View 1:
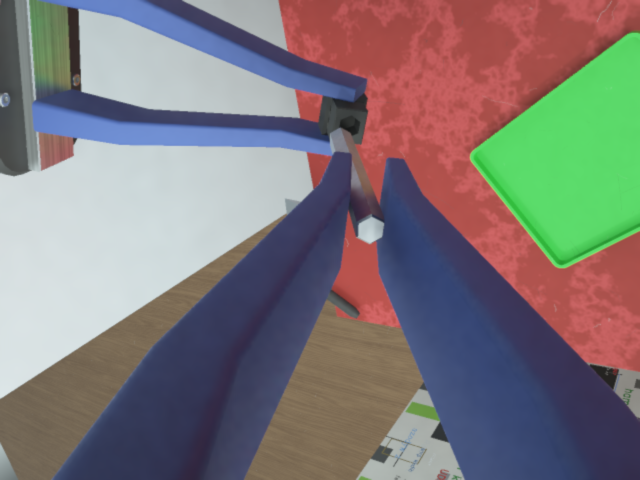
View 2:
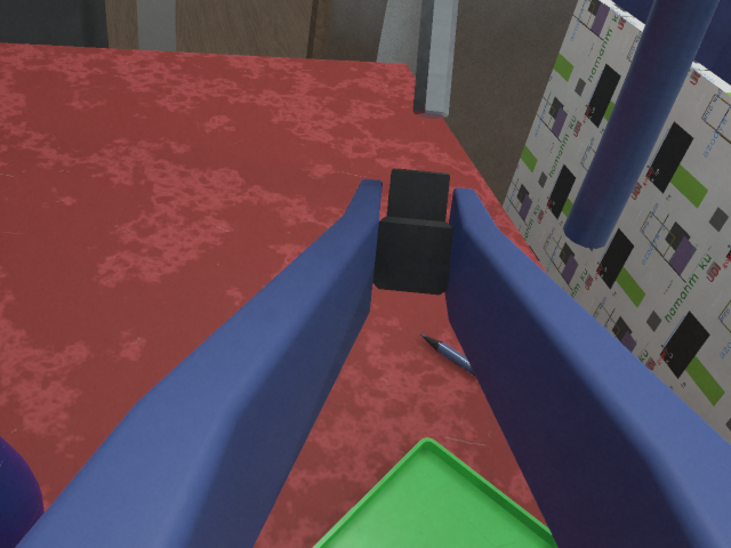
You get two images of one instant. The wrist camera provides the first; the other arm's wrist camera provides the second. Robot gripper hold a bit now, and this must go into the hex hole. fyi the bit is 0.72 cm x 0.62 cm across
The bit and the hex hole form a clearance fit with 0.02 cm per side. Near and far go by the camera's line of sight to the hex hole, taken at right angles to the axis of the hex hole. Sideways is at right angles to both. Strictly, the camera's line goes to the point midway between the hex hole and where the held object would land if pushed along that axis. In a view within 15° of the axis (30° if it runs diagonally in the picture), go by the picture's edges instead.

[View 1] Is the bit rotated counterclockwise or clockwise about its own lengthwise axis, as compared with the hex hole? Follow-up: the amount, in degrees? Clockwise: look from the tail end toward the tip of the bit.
Counterclockwise, 8°
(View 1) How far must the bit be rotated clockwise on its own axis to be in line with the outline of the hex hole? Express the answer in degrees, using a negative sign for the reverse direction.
8
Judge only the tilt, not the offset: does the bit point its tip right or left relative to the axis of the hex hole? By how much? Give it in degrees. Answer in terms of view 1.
Right, 1°
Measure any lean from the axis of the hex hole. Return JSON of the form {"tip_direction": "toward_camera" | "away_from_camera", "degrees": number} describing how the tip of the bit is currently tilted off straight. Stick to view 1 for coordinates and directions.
{"tip_direction": "away_from_camera", "degrees": 2}
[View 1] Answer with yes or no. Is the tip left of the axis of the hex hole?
Yes
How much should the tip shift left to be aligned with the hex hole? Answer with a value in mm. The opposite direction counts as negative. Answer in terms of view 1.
-4
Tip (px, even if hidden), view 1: (339, 138)
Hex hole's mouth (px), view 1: (349, 126)
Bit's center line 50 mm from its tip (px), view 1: (362, 205)
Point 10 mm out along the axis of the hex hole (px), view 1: (354, 136)
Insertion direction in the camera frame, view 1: [-0.09, -0.48, 0.87]
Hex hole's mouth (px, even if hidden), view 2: (419, 173)
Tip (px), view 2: (430, 116)
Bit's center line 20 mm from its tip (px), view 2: (439, 12)
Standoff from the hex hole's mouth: 11 mm
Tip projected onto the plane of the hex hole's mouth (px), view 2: (424, 171)
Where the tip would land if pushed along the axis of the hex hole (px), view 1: (335, 127)
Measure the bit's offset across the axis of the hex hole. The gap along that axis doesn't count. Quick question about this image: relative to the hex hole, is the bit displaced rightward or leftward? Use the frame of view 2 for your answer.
It's displaced rightward.
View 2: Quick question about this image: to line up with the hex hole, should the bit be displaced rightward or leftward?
It should be displaced leftward.
